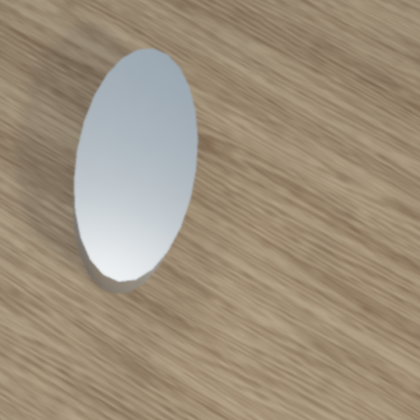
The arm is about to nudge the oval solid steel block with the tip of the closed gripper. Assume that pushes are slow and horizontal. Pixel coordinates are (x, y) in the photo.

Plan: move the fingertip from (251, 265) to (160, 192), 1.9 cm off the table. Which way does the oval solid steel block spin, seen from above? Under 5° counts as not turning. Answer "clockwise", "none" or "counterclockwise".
none
